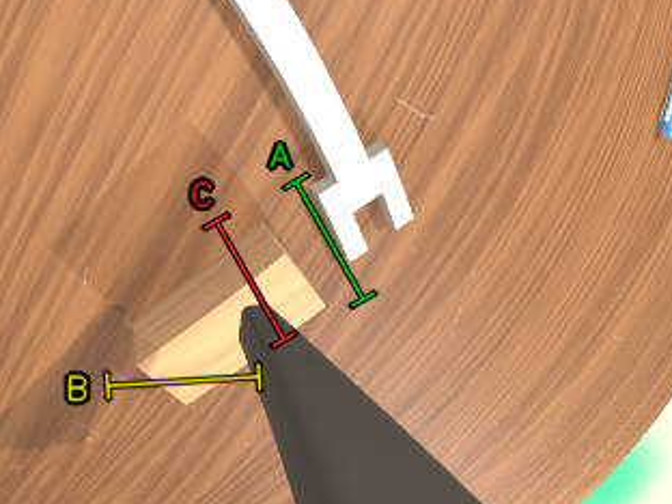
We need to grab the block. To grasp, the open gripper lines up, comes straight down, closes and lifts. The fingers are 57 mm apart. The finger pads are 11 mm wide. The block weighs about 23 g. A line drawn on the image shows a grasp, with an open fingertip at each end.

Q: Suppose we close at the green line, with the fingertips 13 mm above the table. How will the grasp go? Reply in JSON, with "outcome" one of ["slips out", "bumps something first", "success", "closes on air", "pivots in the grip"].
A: {"outcome": "closes on air"}
